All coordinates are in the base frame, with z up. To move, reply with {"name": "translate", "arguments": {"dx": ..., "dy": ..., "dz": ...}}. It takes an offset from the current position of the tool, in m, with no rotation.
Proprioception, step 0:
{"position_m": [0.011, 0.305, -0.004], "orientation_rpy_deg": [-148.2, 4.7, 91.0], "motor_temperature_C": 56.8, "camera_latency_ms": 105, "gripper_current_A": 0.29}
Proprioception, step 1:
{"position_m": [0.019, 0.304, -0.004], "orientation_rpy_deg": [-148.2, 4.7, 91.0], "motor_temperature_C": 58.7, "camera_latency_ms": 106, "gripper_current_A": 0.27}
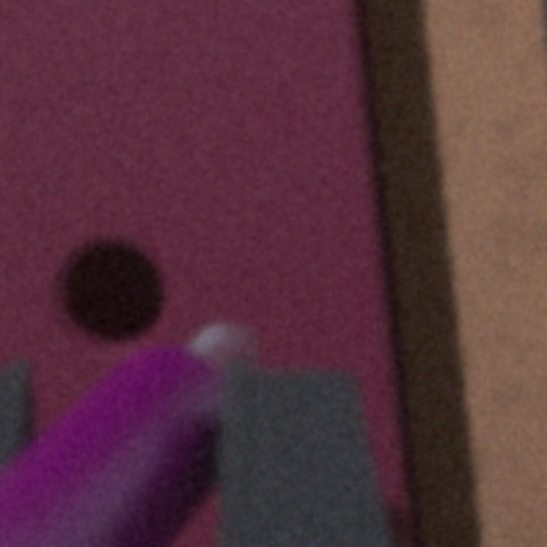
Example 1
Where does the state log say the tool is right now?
[0.019, 0.304, -0.004]
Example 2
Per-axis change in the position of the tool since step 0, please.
[0.008, -0.001, 0.000]
